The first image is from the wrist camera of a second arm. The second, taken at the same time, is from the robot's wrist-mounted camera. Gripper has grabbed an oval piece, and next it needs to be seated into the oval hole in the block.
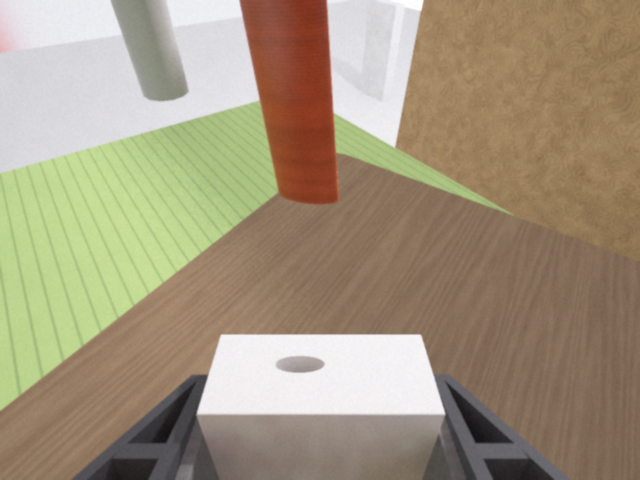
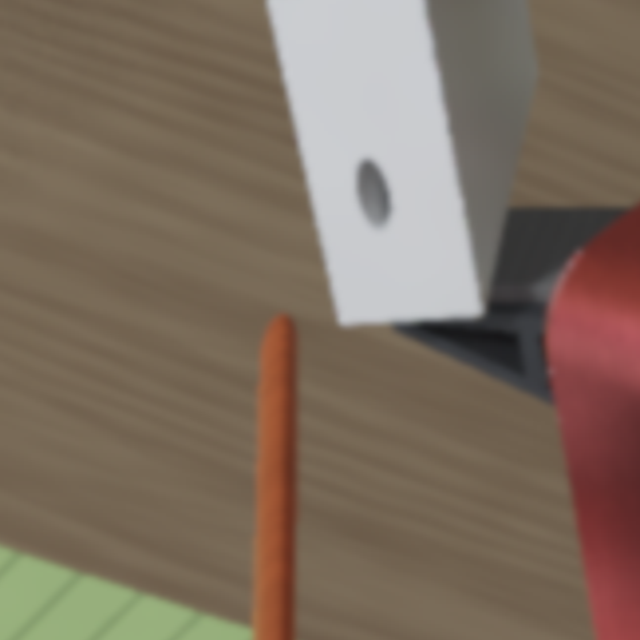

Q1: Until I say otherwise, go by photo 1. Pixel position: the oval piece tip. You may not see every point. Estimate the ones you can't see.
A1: (307, 195)

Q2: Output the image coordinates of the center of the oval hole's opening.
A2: (299, 364)

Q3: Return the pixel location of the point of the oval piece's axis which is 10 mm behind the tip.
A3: (297, 116)

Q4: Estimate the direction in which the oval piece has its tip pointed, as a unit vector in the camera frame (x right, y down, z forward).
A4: [0.08, 0.73, 0.68]

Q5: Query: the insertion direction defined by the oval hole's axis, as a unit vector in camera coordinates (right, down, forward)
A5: [0.00, 0.84, 0.55]

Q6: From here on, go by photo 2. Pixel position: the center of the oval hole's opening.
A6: (373, 195)

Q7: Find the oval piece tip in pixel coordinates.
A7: (279, 351)

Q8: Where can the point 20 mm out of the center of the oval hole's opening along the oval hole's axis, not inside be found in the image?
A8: (335, 312)

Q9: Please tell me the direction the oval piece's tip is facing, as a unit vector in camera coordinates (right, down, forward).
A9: [-0.02, -0.58, 0.82]

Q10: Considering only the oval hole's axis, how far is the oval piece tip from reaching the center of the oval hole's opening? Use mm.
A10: 28.4 mm

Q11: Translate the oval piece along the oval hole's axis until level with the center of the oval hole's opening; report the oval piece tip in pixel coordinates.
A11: (339, 181)

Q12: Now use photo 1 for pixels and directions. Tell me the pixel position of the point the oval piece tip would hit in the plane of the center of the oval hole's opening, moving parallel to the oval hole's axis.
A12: (311, 348)

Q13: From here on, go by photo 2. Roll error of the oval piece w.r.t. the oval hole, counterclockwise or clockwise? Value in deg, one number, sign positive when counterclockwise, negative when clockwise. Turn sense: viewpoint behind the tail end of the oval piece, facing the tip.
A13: -19

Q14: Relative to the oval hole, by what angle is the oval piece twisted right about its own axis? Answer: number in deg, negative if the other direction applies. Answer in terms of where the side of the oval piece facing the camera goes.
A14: 19

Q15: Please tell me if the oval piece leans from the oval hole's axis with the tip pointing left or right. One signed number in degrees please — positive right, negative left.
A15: -11

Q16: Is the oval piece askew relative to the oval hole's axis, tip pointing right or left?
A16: left

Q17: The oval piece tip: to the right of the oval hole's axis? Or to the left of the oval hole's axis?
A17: left

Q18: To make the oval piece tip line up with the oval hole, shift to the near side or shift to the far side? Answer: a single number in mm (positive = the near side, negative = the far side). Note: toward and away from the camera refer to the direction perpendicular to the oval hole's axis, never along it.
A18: -0.2

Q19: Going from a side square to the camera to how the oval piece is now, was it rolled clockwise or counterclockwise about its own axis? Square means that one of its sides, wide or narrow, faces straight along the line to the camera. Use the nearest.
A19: clockwise

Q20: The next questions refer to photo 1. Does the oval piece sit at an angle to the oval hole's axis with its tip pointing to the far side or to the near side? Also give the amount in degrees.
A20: 10° to the far side

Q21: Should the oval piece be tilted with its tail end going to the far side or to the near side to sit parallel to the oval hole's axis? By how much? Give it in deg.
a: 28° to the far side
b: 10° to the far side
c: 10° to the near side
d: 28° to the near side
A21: b

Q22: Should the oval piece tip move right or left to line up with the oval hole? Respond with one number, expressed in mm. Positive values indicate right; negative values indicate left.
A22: -2.0

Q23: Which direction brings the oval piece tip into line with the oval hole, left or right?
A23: left
